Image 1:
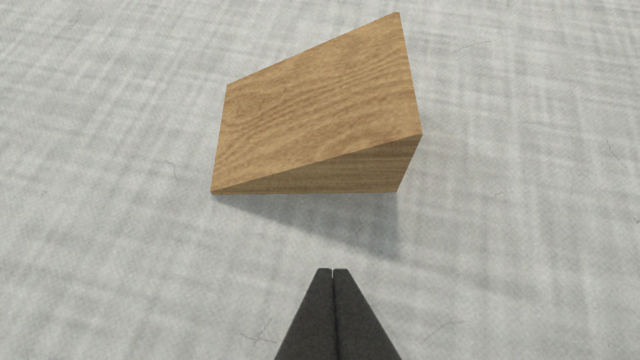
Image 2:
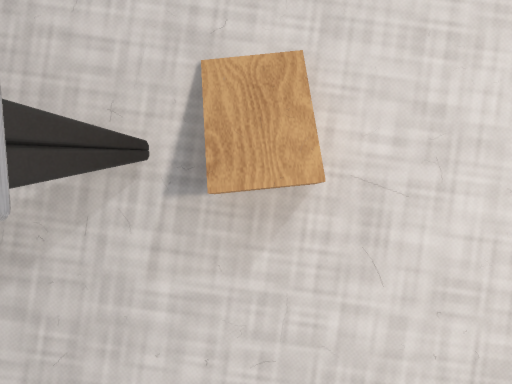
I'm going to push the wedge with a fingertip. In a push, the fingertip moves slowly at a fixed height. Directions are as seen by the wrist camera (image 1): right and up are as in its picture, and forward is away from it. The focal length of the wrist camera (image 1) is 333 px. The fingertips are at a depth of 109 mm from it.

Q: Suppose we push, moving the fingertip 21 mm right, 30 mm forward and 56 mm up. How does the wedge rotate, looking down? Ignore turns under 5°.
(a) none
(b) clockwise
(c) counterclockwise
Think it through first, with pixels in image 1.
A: The push goes from [332, 281] to [380, 125].
In image 1, it goes mostly up.
The center of mass is at [329, 116]. Projected to the push's height, it's at [329, 128].
The push's line passes right of the center of mass.
Pushing up, right of the center of mass, turns it counterclockwise.
Answer: c

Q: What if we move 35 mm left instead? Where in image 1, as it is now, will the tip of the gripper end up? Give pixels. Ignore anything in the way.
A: [226, 281]

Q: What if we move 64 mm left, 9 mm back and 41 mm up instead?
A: [119, 152]

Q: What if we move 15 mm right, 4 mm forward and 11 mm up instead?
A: [377, 246]
